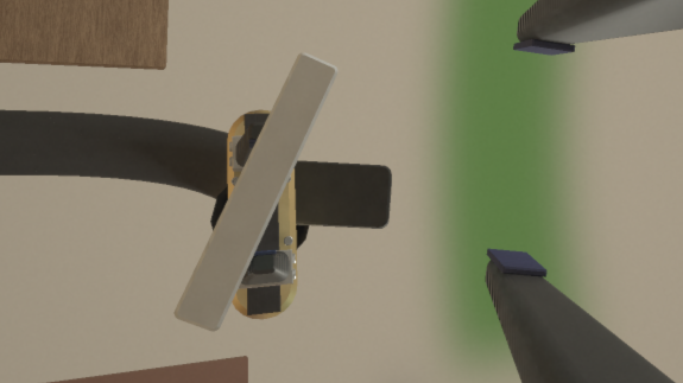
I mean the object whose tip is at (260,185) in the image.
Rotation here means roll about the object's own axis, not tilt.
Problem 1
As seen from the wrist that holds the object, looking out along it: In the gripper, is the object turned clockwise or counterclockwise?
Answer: Counterclockwise

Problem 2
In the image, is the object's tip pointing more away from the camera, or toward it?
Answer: Toward

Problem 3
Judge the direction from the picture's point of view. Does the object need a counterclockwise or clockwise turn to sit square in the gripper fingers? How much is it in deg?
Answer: Counterclockwise, 26°

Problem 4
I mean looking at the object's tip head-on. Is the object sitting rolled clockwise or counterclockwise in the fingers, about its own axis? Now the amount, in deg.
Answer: Clockwise, 26°
